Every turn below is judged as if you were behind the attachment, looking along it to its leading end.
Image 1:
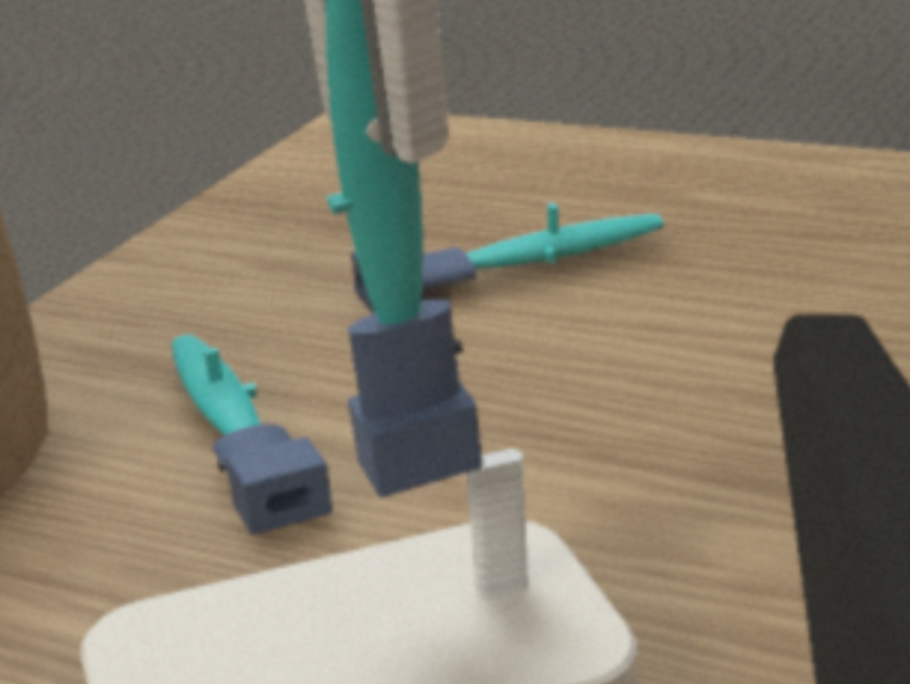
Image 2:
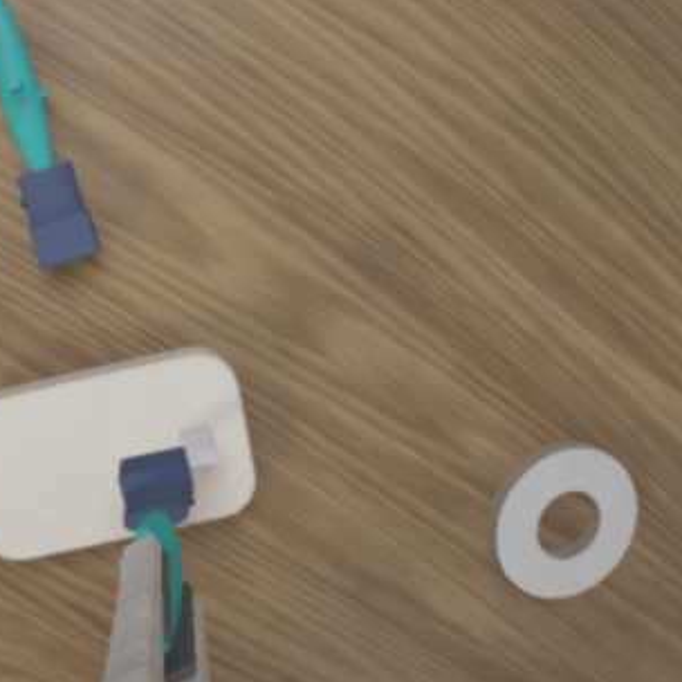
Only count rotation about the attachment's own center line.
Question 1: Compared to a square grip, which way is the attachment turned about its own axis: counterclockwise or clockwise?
Clockwise
